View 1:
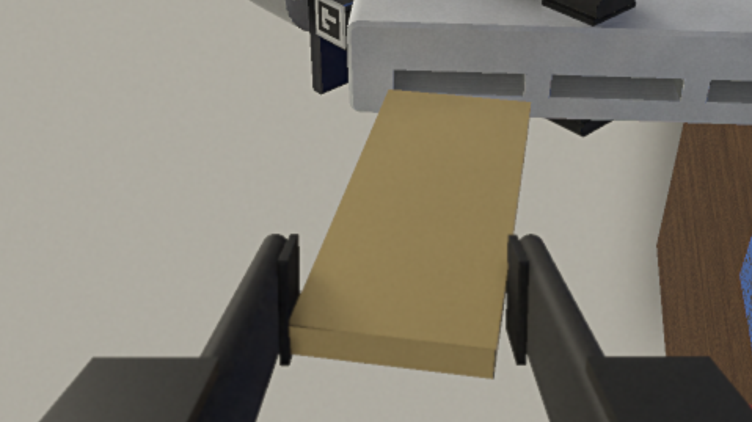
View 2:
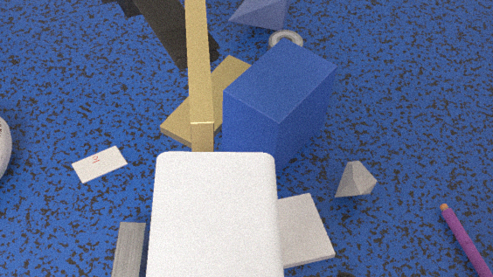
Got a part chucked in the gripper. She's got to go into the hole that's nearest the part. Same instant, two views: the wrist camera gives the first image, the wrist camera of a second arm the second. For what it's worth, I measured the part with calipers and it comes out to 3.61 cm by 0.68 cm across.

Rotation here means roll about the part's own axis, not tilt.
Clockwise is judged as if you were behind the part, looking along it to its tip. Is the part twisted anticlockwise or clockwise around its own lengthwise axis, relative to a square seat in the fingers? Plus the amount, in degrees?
0 degrees

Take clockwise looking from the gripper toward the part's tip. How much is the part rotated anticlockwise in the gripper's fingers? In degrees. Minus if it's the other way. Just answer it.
0
